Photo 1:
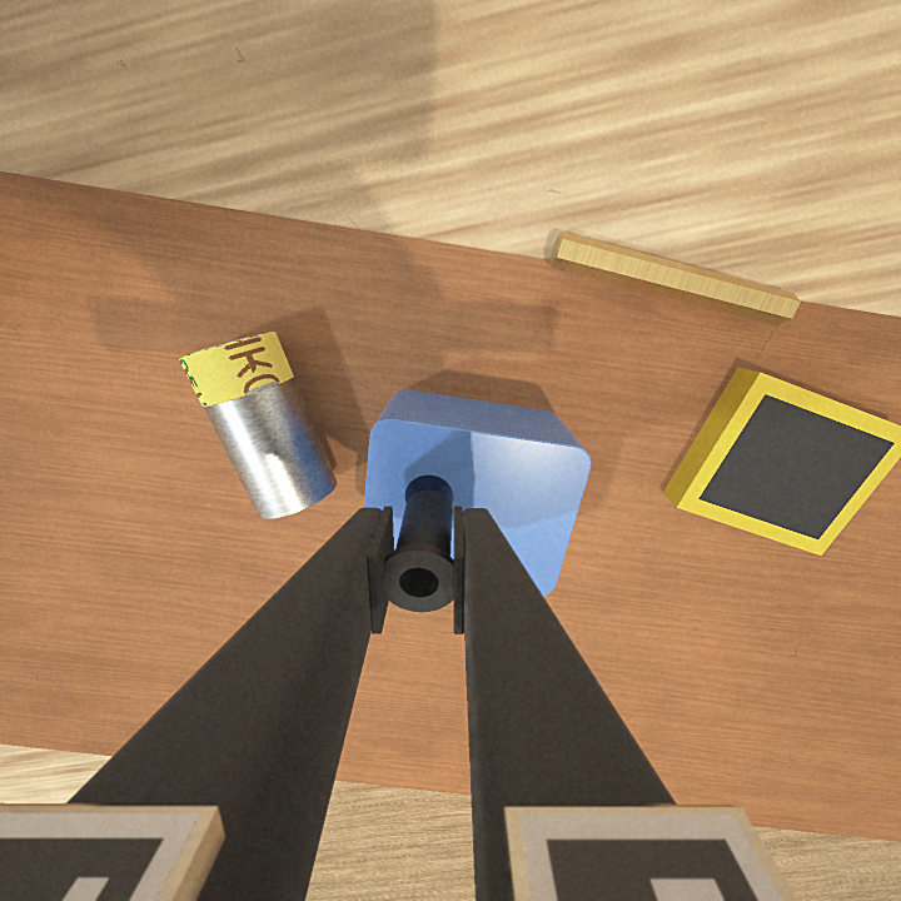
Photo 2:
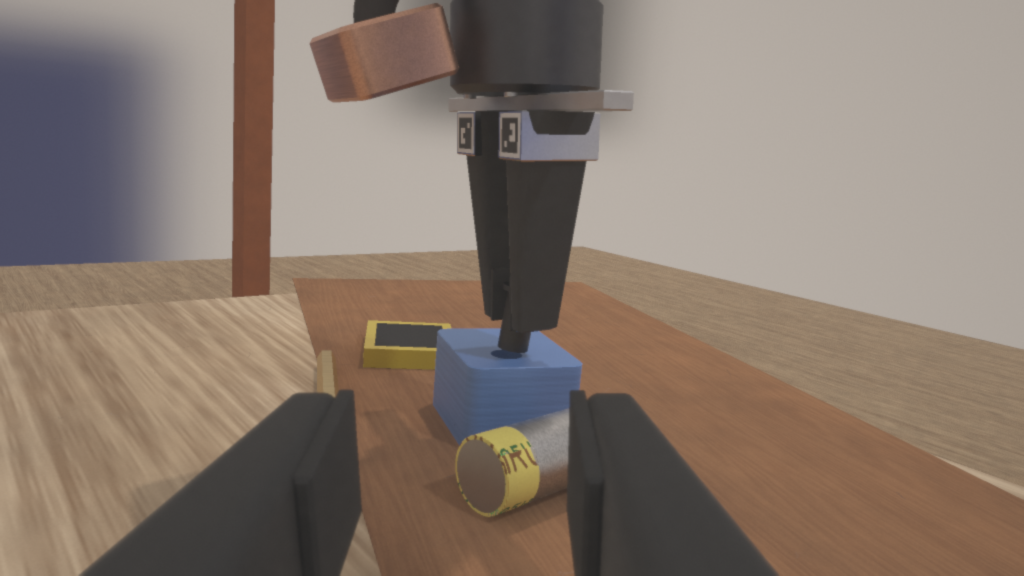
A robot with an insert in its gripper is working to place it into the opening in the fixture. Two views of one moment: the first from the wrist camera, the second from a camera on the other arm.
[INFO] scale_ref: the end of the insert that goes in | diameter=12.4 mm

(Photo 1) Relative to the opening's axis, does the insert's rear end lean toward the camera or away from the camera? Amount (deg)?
away, 6°
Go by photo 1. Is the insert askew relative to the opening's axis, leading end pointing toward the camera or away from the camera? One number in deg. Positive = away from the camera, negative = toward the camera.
-6
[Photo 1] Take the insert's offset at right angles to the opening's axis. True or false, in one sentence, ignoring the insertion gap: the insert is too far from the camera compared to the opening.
True, it is too far from the camera.
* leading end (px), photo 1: [429, 510]
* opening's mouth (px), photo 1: [429, 497]
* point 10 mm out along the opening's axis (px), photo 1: [426, 516]
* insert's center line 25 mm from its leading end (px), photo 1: [419, 580]
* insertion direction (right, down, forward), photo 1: [0.01, -0.36, 0.93]
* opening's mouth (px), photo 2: [506, 354]
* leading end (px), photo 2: [512, 348]
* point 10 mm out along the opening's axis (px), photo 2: [508, 330]
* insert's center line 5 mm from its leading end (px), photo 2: [514, 336]
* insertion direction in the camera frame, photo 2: [-0.08, 0.98, 0.20]
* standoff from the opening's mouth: 2.4 mm
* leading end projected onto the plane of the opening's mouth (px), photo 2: [512, 353]
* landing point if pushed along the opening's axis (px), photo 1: [429, 506]
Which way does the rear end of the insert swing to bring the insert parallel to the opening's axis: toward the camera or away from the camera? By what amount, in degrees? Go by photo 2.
toward, 2°
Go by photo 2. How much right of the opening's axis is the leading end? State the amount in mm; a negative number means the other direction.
2.3
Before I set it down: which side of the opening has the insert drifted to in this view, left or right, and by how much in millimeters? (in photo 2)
Right, 2.3 millimeters
